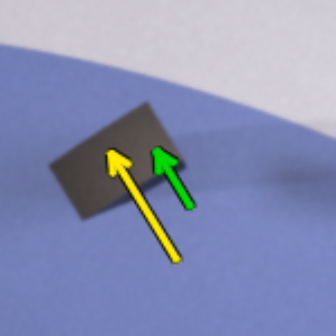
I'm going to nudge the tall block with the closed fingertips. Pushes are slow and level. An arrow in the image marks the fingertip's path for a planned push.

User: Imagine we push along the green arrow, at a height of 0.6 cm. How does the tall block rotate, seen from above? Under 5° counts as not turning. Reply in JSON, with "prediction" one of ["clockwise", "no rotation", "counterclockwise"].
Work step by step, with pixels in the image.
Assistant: The push goes from (190, 206) to (157, 152).
In the image, it goes mostly up.
The center of mass is at (137, 166). Projected to the push's height, it's at (148, 168).
The push's line passes right of the center of mass.
Pushing up, right of the center of mass, turns it counterclockwise.
Answer: {"prediction": "counterclockwise"}
